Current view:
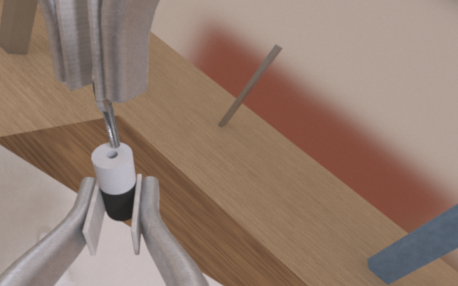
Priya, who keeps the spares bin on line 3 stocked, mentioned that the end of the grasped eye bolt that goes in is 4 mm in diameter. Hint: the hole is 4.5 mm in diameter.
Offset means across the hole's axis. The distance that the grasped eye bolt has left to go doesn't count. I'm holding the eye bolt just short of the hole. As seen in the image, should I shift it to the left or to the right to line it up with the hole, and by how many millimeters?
To the left, 2 mm
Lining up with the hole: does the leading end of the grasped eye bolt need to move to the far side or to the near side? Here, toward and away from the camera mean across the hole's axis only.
near side
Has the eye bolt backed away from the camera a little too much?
Yes
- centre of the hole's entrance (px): (112, 154)
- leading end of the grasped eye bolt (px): (115, 145)
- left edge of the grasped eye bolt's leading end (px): (110, 146)
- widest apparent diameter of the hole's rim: 12 px
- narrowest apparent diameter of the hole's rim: 7 px
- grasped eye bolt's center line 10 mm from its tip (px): (110, 124)
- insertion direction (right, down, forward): [0.00, 0.70, 0.72]
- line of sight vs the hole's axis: 50°
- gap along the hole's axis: 2 mm
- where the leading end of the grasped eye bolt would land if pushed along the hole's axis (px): (116, 149)
